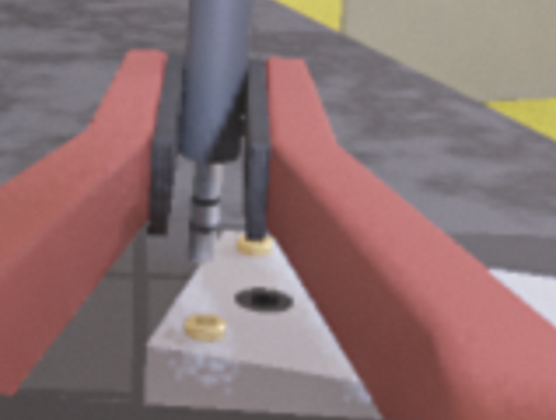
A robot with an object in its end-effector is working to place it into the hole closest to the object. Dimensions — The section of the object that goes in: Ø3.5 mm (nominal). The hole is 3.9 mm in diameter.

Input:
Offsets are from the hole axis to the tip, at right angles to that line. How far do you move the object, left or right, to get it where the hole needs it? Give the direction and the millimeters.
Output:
8.2 mm right
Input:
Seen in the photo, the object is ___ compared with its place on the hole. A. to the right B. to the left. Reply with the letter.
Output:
B
